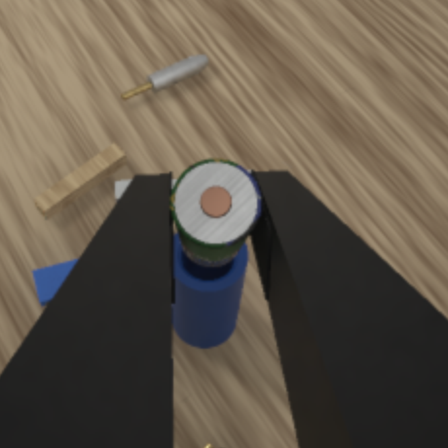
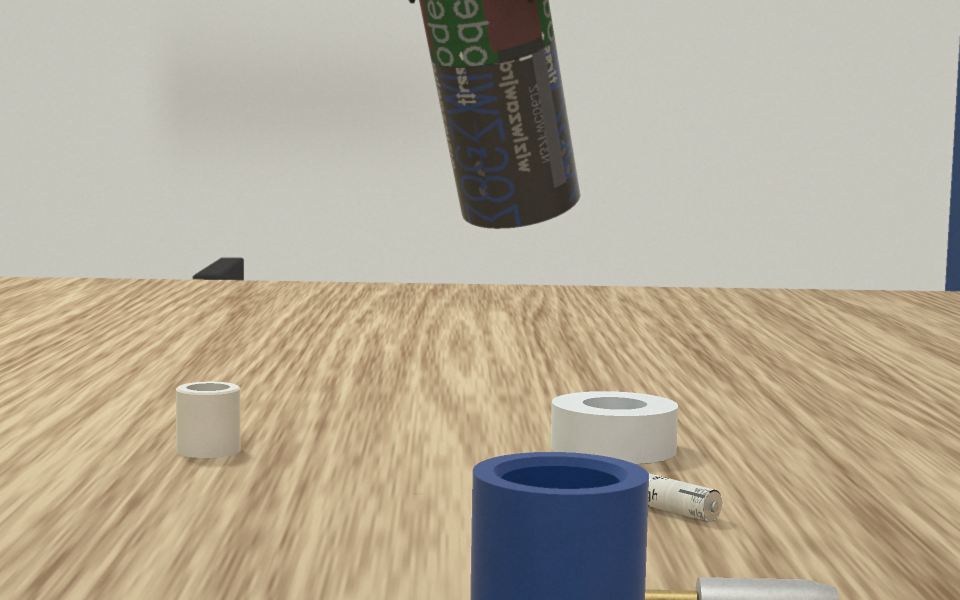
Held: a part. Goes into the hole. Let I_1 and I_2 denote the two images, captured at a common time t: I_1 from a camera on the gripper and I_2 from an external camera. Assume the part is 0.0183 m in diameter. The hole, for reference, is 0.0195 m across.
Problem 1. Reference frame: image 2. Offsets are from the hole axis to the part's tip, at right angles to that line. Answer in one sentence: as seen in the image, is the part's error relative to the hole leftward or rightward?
Its error is leftward.

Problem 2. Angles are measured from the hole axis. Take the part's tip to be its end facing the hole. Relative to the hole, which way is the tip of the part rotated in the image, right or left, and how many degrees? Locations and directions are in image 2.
Right, 10.5 degrees

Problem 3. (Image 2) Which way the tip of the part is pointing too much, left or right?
It points too much to the right.

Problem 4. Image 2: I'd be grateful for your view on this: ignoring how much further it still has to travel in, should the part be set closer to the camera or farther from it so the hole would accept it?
farther

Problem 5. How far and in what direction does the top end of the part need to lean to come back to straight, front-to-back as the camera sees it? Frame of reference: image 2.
17.8° away from the camera
